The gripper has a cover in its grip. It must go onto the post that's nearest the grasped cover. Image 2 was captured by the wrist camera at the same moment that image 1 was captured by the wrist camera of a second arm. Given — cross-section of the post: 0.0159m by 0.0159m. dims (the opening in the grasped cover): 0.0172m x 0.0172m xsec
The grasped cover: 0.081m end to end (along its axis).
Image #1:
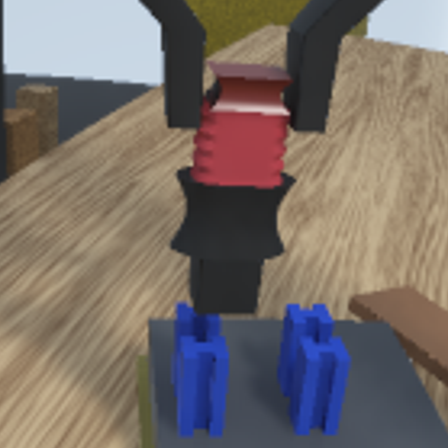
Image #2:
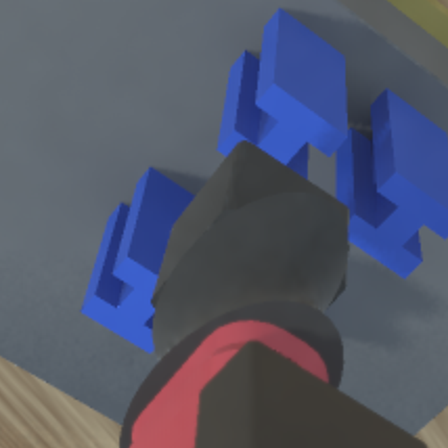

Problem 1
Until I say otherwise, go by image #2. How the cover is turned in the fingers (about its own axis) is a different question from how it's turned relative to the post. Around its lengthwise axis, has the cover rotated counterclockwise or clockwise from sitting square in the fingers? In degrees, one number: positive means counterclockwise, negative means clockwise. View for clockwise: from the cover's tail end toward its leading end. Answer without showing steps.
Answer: 2
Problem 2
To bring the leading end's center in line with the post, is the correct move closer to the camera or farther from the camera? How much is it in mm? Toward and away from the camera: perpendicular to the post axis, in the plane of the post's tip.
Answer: Closer, 4 mm
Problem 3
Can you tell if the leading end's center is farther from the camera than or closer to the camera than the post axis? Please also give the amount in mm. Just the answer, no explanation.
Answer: Farther, 4 mm
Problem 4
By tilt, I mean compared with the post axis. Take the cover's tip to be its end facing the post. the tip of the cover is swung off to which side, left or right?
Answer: right
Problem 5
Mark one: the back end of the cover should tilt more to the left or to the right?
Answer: right
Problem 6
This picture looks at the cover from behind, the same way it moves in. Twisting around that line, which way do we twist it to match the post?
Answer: Clockwise.
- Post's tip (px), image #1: (204, 347)
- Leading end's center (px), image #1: (221, 299)
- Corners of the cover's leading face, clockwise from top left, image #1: (187, 284), (245, 285), (257, 315), (194, 315)
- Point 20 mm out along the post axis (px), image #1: (208, 297)
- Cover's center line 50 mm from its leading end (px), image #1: (237, 164)
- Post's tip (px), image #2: (282, 143)
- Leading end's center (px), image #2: (260, 219)
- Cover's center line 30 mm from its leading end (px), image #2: (240, 333)
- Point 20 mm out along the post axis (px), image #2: (278, 203)
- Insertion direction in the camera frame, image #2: [0.02, -0.55, 0.83]
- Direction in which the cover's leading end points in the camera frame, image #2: [0.07, -0.55, 0.83]
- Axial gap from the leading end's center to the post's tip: 19 mm
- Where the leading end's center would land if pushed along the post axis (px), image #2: (265, 161)
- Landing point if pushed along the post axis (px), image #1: (217, 347)
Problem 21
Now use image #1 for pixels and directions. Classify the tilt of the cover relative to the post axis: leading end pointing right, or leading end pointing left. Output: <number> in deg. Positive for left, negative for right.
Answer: 2
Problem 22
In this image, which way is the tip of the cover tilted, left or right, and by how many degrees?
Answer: Left, 2 degrees
